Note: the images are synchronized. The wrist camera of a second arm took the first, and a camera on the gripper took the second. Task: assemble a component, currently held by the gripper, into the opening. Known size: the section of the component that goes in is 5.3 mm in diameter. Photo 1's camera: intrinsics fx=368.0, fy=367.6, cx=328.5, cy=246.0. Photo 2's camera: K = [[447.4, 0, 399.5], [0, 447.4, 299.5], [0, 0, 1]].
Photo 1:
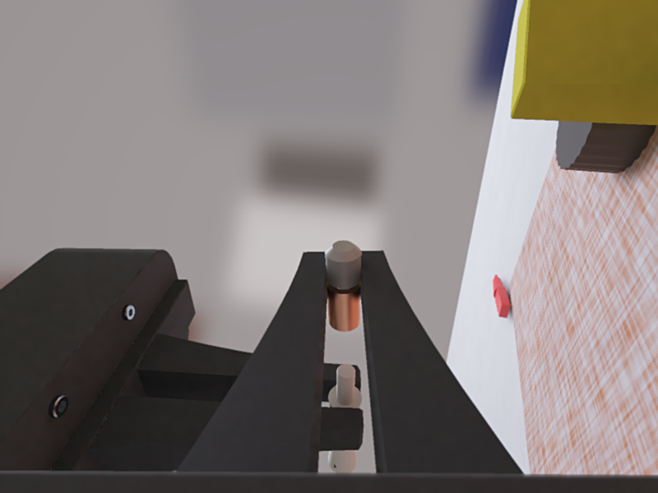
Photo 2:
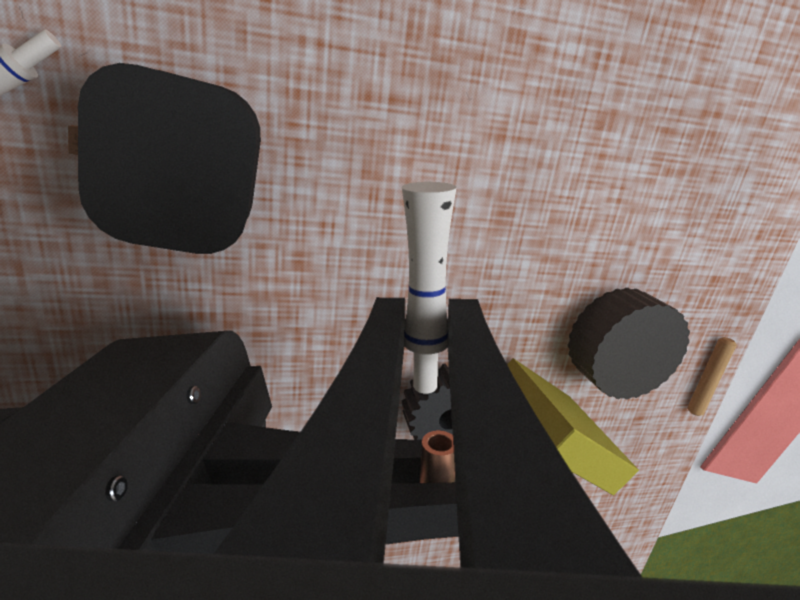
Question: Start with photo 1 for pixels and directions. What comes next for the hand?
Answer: Tilt the component's rear end 2 deg right, pivoting on its leading end. Move the component 4.3 mm away from the camera. Then guide it straight in.
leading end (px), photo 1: [346, 370]
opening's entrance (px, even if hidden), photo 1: [344, 320]
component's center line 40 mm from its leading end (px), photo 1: [342, 451]
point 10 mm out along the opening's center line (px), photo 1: [344, 345]
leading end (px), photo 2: [425, 386]
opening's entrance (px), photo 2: [440, 442]
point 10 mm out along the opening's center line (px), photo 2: [442, 408]
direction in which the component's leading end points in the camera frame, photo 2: [0.01, 0.90, 0.43]
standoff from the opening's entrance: 15.4 mm
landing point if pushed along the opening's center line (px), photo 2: [422, 440]
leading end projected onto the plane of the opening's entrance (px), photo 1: [345, 331]

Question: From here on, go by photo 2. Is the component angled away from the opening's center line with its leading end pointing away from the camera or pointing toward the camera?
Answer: away

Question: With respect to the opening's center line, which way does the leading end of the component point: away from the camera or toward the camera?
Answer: away
